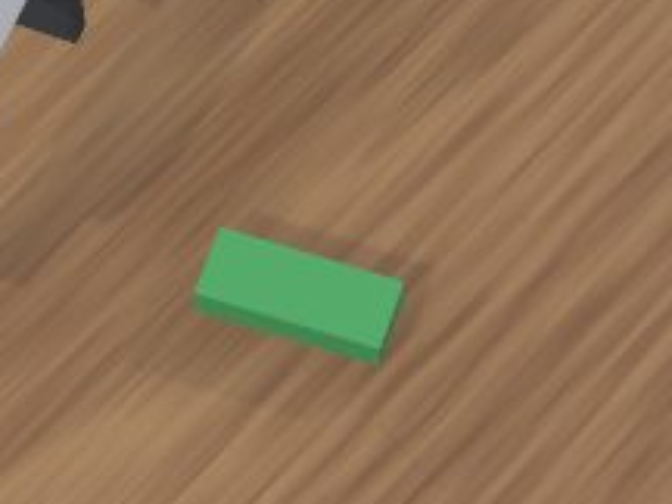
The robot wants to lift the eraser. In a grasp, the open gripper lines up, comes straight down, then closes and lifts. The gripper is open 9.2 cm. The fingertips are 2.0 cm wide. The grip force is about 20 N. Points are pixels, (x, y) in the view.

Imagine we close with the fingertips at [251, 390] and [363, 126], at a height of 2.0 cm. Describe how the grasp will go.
The fingers miss it, and close on air.
